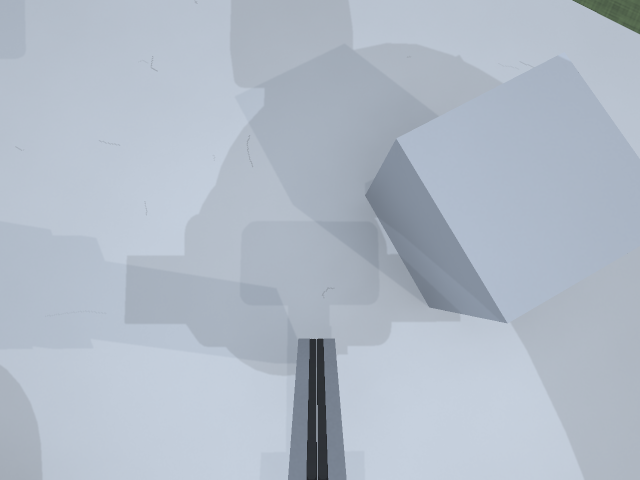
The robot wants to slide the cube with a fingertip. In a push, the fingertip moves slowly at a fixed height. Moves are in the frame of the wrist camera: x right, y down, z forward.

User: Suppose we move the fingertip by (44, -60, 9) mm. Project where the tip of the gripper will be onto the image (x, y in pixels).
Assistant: (444, 181)

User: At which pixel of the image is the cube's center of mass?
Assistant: (483, 204)

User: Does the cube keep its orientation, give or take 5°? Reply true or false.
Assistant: false

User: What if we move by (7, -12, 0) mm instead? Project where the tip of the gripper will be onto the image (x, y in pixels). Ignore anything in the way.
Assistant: (337, 325)

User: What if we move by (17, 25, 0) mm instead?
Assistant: (370, 442)

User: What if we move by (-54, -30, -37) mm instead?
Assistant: (48, 290)

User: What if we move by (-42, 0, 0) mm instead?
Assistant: (186, 364)

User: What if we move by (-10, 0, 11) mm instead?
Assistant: (288, 352)
